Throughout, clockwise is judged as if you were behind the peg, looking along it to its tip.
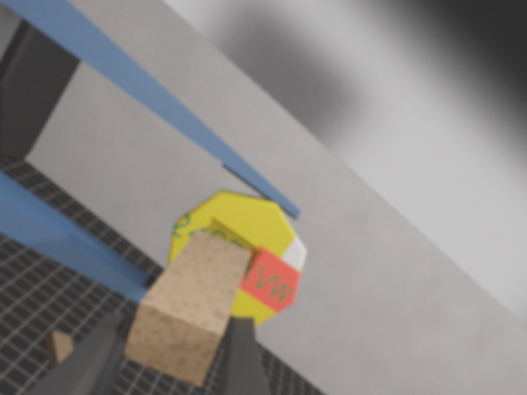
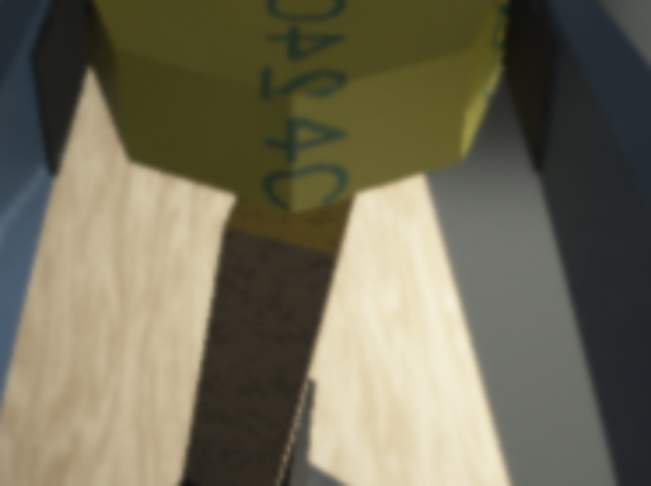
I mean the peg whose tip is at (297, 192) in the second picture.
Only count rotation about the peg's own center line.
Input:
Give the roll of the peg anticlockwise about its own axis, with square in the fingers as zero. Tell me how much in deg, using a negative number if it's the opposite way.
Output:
-21.0
